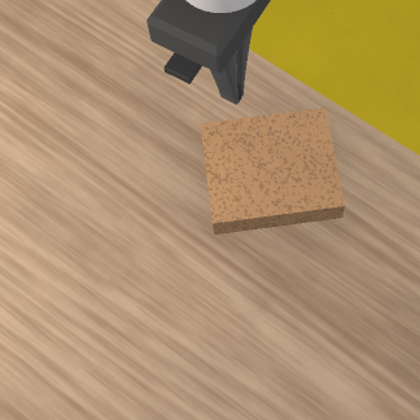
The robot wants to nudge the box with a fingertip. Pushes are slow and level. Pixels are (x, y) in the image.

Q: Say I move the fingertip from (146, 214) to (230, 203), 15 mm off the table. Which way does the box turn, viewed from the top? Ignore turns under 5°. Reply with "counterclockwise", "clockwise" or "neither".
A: counterclockwise
